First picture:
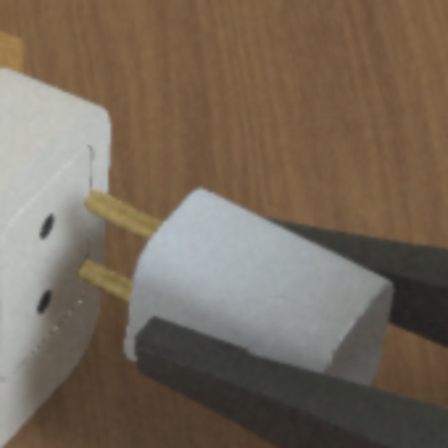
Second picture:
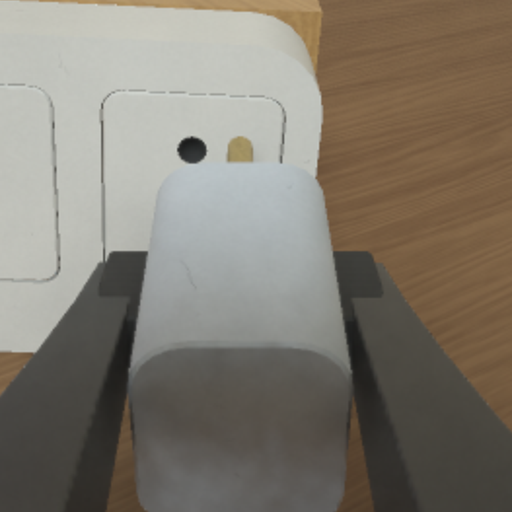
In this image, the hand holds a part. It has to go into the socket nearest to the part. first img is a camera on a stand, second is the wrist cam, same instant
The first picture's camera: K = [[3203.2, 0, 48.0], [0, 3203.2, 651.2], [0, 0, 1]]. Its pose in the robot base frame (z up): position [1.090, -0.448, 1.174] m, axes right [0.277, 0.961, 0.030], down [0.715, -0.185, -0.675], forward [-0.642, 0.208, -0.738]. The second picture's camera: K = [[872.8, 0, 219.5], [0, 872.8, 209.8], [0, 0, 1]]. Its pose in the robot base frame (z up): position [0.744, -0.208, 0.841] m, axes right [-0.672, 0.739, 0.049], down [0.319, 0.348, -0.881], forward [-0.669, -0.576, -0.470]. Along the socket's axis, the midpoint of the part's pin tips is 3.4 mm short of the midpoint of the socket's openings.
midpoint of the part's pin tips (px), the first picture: [85, 233]
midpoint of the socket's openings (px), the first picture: [45, 264]
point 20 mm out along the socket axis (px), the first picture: [134, 303]
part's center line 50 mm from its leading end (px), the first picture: [307, 345]
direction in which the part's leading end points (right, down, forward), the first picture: [-0.84, -0.46, 0.29]
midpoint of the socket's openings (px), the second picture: [190, 197]
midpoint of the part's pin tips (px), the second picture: [240, 193]
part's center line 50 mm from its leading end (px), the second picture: [240, 389]
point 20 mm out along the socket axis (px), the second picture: [185, 252]
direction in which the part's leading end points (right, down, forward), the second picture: [0.02, -0.53, 0.85]
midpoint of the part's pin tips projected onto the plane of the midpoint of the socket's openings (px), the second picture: [239, 184]
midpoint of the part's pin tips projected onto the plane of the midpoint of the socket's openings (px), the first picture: [70, 227]
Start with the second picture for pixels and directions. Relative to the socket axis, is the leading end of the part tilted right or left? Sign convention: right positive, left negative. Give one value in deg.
1
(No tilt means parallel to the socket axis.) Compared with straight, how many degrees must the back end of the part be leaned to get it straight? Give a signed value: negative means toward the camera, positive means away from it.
-4°
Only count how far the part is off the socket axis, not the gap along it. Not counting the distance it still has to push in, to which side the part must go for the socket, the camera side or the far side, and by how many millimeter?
To the far side, 2.9 mm.
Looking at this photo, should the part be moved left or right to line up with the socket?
It should be moved left.
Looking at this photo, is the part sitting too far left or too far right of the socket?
It's sitting too far right.
